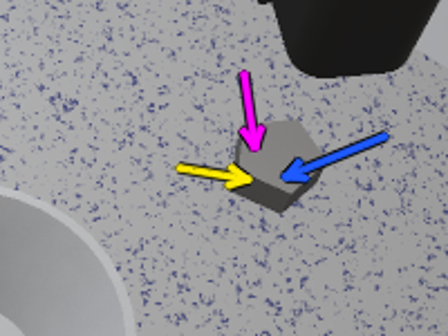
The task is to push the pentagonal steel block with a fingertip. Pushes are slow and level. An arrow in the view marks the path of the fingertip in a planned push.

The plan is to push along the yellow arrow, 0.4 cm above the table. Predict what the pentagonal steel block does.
It slides, and turns counterclockwise by about 20° (seen from above).
